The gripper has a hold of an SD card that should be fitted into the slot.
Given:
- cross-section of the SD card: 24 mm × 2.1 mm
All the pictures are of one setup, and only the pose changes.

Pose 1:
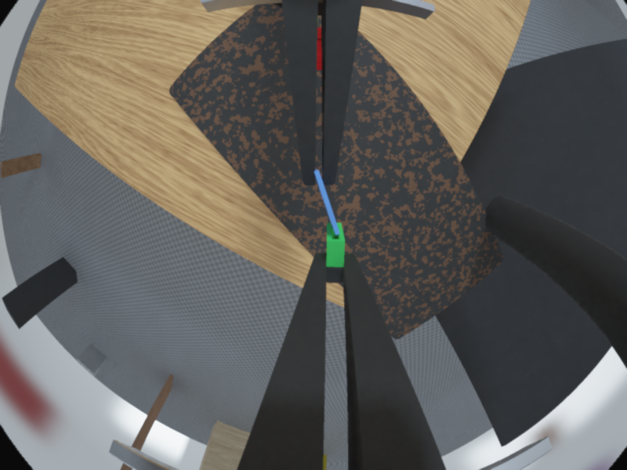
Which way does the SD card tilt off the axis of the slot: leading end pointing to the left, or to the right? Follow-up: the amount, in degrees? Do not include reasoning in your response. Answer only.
right, 19°

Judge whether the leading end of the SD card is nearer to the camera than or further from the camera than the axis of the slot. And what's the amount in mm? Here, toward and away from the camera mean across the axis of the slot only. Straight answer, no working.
0 mm

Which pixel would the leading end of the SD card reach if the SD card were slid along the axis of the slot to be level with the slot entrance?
(334, 230)

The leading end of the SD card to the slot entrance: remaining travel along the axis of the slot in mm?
2 mm

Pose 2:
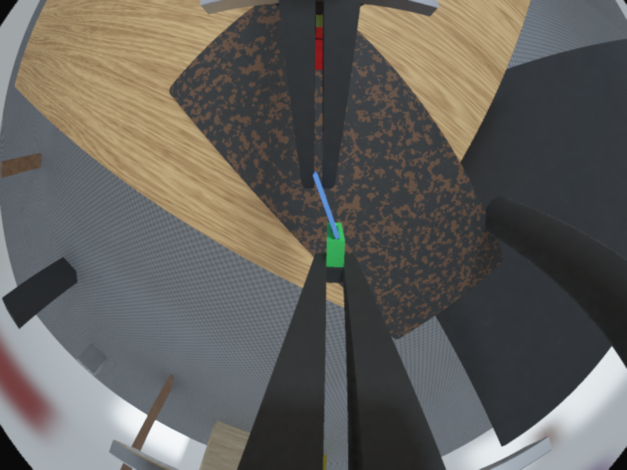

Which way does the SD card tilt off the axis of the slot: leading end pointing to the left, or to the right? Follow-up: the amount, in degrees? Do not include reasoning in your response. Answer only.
right, 20°

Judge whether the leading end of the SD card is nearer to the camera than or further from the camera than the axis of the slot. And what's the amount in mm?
nearer, 2 mm

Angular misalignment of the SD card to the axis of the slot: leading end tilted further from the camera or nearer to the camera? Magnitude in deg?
further, 2°

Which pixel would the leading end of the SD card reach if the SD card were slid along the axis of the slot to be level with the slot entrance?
(335, 232)

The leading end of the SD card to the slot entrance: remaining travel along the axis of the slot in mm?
1 mm

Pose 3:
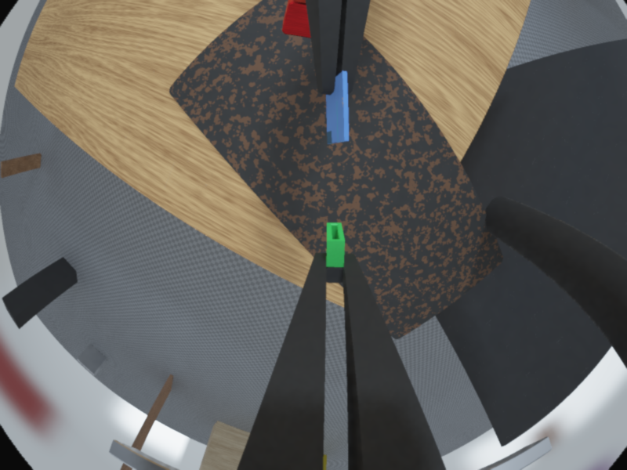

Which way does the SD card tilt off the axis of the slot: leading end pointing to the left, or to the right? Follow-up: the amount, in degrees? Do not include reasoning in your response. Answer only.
right, 2°

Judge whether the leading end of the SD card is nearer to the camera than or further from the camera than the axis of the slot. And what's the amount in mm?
nearer, 6 mm

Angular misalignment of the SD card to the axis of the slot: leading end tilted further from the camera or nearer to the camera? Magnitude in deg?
0°

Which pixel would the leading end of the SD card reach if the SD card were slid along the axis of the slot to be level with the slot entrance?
(335, 234)

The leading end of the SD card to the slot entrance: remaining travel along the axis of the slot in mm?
46 mm

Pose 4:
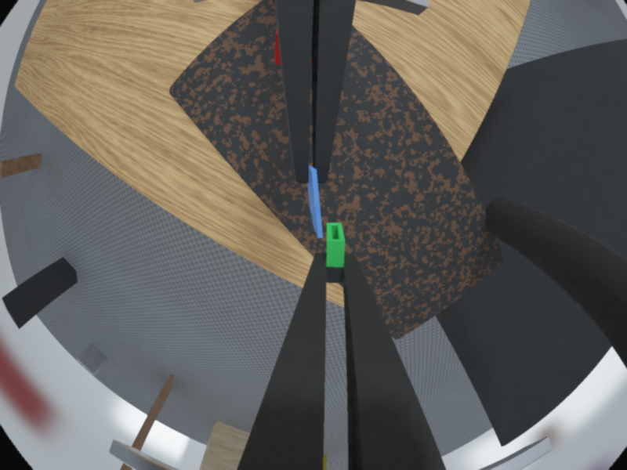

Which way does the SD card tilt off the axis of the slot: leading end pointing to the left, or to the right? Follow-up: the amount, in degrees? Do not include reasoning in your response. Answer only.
right, 5°

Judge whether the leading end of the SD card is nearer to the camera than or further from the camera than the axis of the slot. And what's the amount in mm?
nearer, 4 mm

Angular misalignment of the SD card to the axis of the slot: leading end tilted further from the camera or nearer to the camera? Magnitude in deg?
further, 4°

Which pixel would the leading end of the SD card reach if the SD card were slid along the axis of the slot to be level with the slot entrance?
(316, 233)

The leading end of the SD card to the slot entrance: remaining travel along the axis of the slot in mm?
2 mm

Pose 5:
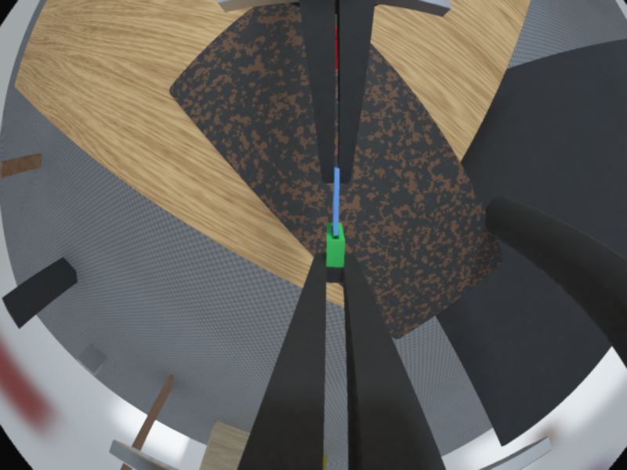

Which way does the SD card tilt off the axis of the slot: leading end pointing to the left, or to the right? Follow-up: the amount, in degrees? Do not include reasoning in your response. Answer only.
0°

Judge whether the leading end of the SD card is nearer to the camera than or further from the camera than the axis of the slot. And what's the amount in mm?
0 mm

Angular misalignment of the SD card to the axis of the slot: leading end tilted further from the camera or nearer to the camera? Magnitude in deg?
0°

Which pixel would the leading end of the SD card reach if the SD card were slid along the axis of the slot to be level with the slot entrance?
(334, 230)

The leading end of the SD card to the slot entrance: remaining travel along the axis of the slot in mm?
1 mm

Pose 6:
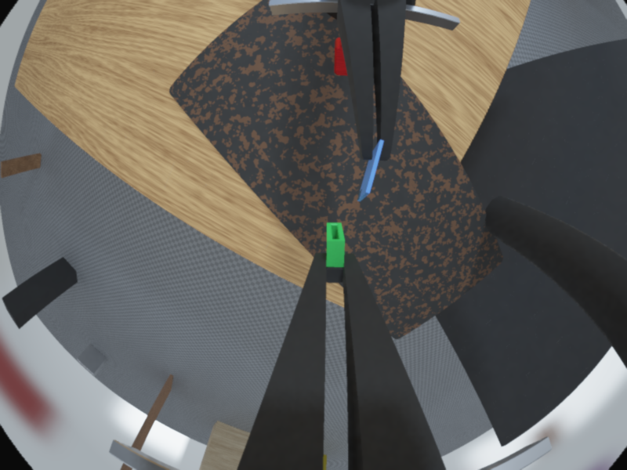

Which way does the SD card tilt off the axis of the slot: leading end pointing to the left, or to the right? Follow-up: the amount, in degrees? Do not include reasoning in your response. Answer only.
left, 15°

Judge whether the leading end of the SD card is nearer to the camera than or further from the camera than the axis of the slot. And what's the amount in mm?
further, 12 mm

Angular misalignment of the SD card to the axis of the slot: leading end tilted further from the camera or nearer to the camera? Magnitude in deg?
nearer, 24°

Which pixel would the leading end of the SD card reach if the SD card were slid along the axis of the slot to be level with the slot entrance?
(361, 225)

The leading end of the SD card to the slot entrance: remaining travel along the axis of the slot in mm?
17 mm

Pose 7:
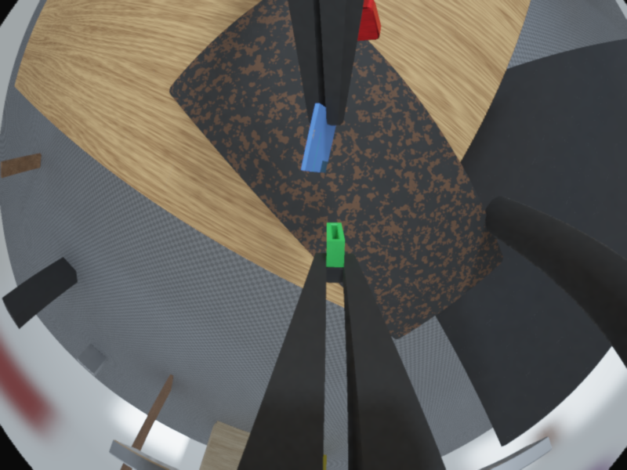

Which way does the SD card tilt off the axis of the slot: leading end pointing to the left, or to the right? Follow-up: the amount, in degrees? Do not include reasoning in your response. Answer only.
left, 12°

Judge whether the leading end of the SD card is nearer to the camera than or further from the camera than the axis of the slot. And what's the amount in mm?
nearer, 1 mm

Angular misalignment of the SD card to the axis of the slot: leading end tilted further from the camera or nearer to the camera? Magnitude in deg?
nearer, 1°

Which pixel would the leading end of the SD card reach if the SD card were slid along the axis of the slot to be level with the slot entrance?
(314, 231)

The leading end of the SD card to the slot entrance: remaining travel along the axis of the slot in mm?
31 mm

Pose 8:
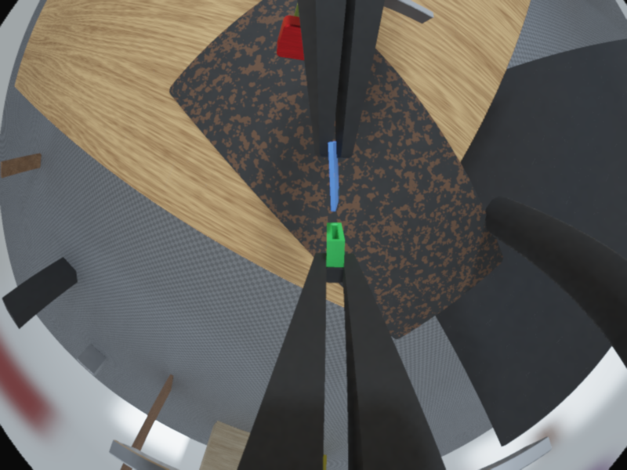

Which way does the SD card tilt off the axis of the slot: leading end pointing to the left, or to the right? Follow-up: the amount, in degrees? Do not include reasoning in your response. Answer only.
right, 3°

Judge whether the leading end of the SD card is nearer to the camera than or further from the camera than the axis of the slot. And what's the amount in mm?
0 mm

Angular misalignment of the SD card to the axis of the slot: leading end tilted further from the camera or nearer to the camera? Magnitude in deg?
further, 5°

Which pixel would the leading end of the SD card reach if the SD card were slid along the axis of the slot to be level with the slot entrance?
(334, 230)

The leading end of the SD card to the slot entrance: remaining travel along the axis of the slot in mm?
14 mm
